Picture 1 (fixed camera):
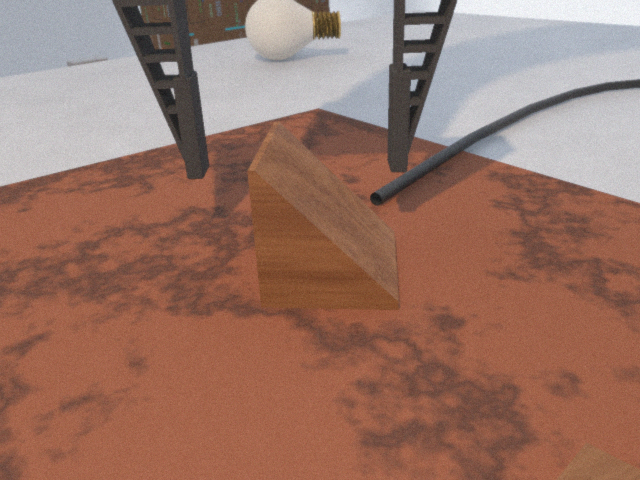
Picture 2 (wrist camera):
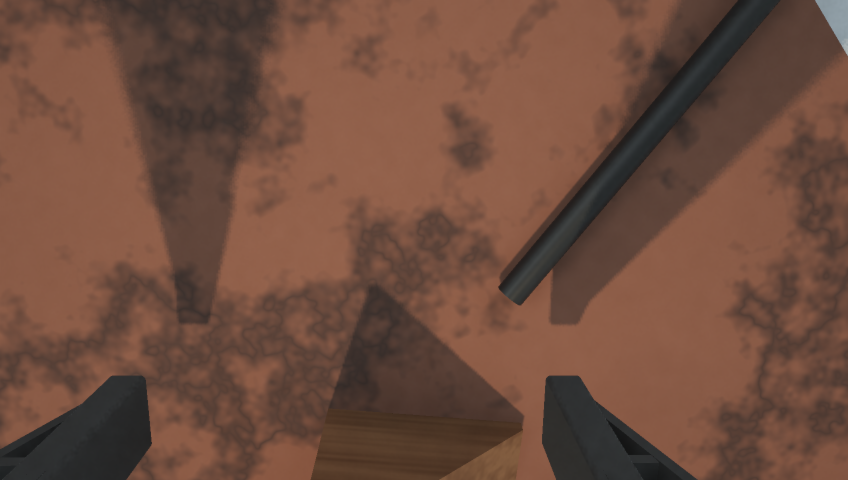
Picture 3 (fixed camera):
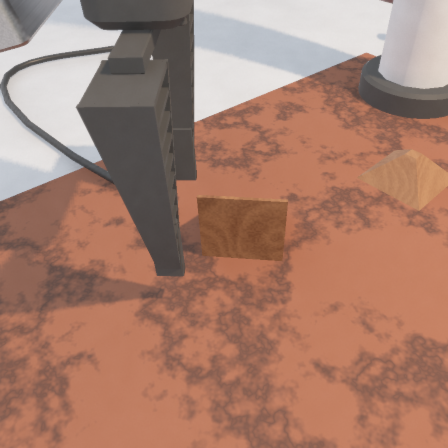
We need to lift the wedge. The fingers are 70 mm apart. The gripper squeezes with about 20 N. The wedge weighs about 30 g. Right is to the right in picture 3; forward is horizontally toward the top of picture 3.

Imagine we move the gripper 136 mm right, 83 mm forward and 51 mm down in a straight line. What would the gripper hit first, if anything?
The wedge
